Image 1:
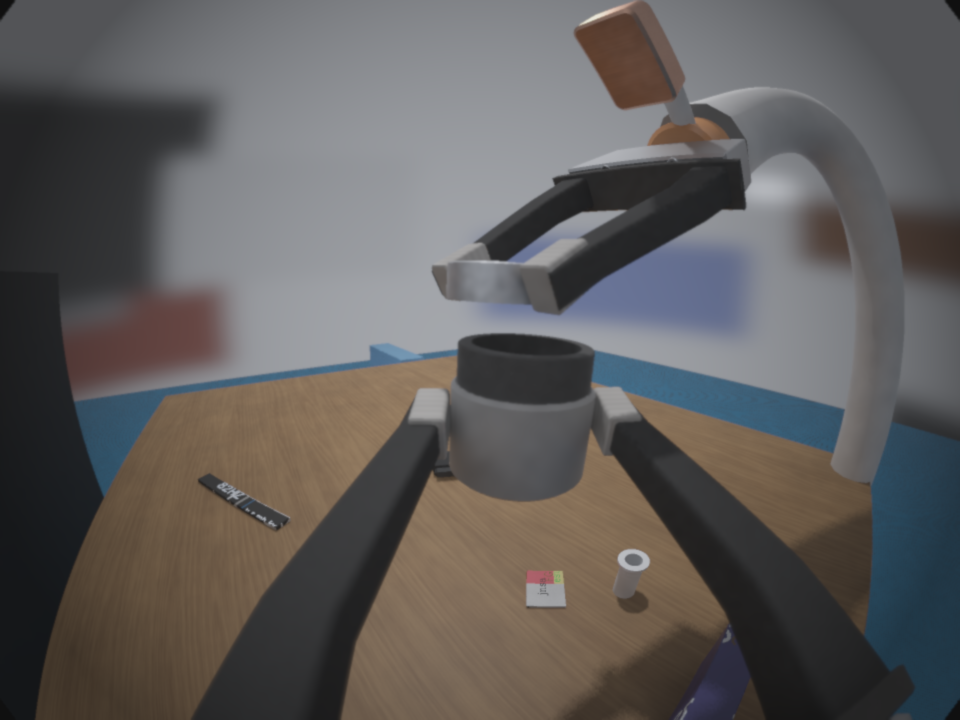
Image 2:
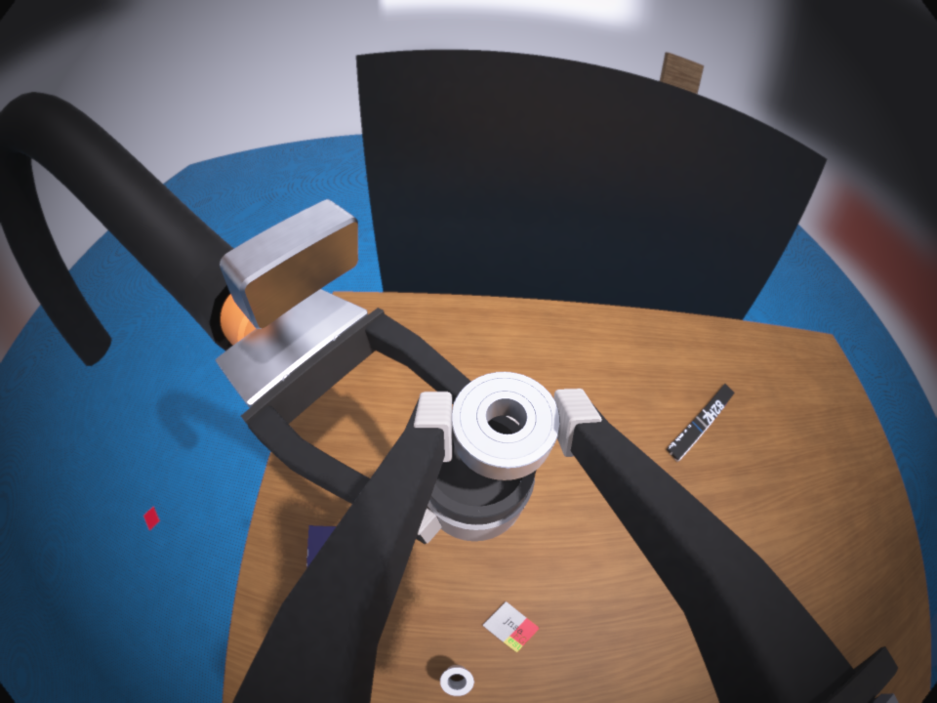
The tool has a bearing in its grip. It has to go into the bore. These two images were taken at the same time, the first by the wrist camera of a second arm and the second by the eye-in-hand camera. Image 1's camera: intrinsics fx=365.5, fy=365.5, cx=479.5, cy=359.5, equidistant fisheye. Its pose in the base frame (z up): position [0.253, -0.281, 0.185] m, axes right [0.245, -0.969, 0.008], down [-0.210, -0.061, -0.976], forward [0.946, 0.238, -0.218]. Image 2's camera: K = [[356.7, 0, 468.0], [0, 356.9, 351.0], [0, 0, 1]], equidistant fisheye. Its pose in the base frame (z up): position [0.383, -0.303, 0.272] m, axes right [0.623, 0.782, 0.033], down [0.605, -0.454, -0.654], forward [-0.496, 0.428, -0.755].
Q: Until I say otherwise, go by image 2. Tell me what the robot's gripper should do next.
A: Shift the bearing 7 mm left and 5 mm to the near side. Then guide it straight in.
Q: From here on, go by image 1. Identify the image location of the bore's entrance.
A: (526, 343)
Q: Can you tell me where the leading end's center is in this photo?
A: (500, 300)
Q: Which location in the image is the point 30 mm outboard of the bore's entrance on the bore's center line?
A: (533, 233)
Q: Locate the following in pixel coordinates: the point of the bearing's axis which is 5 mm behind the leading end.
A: (501, 282)
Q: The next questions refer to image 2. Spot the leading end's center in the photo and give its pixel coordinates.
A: (503, 432)
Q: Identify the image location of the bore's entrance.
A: (477, 459)
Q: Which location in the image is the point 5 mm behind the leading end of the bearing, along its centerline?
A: (504, 424)
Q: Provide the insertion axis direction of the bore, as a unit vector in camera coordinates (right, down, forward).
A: [-0.01, 0.63, 0.77]
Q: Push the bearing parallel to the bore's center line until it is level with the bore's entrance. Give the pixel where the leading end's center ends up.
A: (500, 447)
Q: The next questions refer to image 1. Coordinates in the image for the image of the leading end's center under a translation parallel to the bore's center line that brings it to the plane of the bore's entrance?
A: (498, 340)
